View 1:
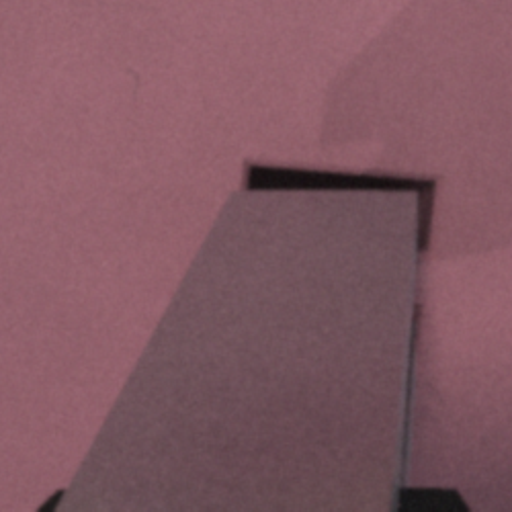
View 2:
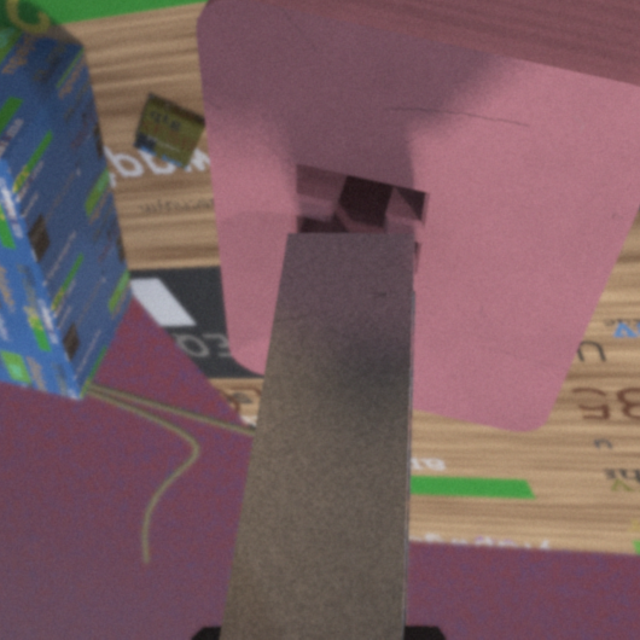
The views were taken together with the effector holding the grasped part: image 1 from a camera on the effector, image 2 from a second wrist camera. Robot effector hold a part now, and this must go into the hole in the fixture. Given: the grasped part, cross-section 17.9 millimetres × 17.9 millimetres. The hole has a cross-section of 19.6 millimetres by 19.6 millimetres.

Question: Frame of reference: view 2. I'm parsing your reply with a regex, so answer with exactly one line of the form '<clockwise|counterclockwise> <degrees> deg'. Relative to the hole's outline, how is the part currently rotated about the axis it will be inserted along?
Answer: counterclockwise 7 deg
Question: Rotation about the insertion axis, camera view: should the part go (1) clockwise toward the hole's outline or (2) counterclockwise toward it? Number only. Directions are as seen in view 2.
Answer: 1
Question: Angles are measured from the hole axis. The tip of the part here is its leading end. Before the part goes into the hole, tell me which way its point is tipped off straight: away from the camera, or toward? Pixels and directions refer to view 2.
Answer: Away
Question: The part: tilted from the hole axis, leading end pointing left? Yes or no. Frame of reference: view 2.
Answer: Yes
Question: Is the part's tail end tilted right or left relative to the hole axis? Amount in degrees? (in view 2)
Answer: 9° right
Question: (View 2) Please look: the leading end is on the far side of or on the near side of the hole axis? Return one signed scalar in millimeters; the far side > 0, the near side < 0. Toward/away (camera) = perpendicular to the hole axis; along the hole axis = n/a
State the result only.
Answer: 0.2
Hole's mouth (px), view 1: (333, 271)
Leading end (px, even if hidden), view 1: (324, 282)
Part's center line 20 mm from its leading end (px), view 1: (305, 354)
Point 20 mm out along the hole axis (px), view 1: (358, 313)
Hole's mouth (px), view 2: (356, 221)
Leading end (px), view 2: (354, 270)
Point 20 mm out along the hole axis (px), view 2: (321, 329)
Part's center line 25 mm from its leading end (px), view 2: (341, 415)
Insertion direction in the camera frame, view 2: [0.18, -0.73, 0.66]
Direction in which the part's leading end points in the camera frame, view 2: [-0.01, -0.67, 0.74]
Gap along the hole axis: 8.7 mm
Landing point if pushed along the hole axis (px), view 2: (369, 226)
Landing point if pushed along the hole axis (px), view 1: (314, 265)
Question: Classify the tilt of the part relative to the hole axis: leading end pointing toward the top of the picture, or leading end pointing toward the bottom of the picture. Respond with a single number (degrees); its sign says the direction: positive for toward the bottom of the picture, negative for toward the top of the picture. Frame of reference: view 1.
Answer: -6
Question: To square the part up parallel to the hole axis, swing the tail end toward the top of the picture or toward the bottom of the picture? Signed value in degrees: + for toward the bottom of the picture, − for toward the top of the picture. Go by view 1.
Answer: -6
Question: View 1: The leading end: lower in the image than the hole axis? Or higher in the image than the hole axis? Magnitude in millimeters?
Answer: 0.7 mm higher
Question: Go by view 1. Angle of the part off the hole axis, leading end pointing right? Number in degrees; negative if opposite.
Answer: 11
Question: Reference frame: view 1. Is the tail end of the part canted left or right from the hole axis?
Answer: Left
